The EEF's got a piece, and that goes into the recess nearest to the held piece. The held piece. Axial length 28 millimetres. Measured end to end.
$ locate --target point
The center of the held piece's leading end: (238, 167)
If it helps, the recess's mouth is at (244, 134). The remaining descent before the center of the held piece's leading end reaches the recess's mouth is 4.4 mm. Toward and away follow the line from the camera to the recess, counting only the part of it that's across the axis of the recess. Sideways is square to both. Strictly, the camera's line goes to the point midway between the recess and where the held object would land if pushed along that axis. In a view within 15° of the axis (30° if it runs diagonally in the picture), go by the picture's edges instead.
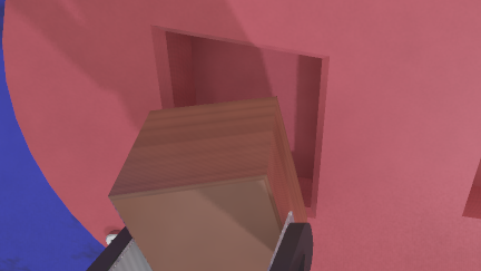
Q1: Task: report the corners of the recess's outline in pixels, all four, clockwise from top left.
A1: (160, 34), (320, 62), (309, 212), (181, 194)
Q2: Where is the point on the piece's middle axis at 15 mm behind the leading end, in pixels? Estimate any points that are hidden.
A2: (229, 211)
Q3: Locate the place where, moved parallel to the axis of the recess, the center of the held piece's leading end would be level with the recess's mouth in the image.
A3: (244, 157)
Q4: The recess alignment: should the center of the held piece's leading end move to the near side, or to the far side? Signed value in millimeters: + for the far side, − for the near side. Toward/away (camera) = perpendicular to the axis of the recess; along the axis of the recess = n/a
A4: -7
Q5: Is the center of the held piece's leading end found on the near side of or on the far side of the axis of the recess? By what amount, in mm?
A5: 7 mm to the far side
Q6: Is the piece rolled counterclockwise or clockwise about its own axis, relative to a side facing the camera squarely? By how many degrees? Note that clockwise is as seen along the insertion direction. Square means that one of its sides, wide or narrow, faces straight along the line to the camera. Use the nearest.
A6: 22° counterclockwise
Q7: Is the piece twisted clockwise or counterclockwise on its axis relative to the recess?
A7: Counterclockwise
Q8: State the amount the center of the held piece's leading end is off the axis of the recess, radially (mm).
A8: 7
